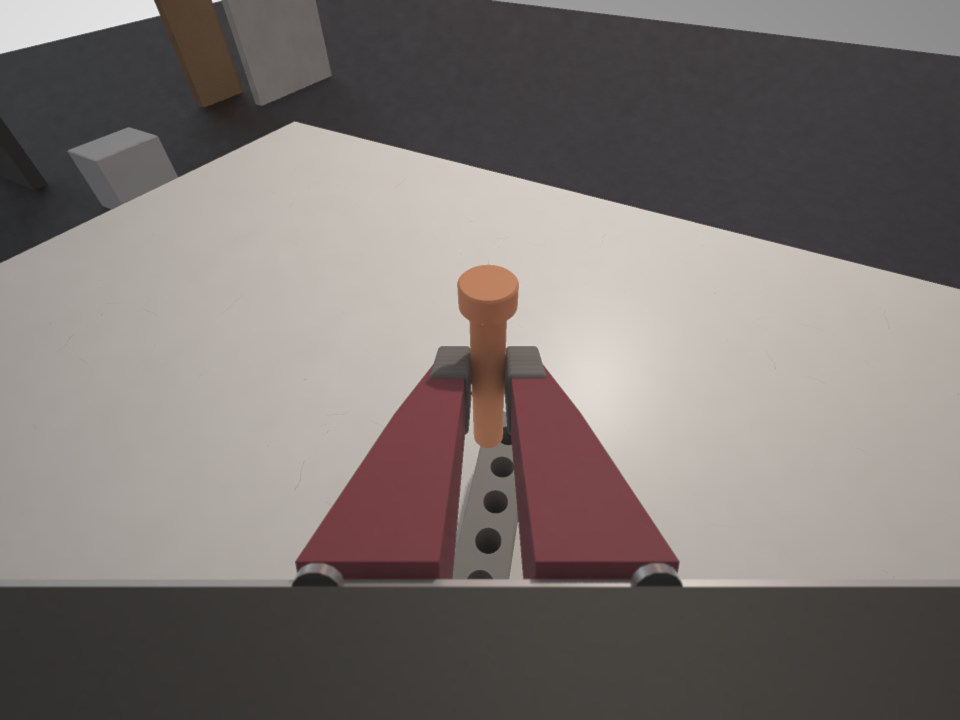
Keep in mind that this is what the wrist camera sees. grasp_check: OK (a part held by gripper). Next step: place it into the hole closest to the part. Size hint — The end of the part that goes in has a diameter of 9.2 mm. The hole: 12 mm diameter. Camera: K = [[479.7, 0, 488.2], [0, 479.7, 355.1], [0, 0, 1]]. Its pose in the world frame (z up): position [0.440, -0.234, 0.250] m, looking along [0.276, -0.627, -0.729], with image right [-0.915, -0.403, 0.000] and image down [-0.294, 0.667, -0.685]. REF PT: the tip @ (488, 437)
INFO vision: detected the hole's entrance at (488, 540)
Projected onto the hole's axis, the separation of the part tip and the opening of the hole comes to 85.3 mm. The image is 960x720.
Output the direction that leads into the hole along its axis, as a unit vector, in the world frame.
[0.00, 0.00, -1.00]

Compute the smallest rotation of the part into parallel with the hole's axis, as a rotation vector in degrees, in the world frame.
[0, 0, 0]

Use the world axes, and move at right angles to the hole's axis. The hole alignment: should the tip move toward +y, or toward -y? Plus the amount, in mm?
-y, 1.2 mm

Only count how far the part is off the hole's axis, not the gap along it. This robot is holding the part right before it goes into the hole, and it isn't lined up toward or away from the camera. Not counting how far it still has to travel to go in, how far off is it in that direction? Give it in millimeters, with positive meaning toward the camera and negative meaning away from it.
+1.3 mm
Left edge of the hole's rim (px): (475, 540)
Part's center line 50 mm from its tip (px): (488, 323)
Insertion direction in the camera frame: [0.00, 0.68, 0.73]
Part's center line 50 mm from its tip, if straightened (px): (488, 323)
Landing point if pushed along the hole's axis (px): (488, 543)
